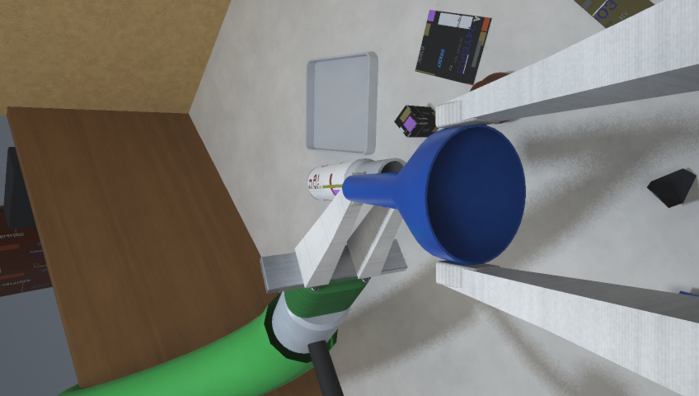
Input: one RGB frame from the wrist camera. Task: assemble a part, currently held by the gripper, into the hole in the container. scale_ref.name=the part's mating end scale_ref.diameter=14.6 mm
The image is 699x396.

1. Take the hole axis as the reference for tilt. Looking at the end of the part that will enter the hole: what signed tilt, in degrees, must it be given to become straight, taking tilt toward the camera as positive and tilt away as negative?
-7°
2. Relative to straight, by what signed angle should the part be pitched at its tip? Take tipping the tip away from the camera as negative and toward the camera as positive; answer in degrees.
-7°
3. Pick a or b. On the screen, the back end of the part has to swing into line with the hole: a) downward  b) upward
b
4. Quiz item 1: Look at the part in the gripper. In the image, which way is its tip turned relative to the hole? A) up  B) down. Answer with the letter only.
A
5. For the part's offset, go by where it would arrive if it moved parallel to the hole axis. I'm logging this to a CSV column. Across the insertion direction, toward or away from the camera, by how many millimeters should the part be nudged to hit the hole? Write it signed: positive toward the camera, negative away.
-22.1
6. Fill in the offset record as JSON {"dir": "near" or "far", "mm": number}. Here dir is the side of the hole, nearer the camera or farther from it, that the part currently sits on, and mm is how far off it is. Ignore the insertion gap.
{"dir": "near", "mm": 22.1}
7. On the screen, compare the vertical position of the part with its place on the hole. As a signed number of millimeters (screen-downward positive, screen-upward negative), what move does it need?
-3.5 mm
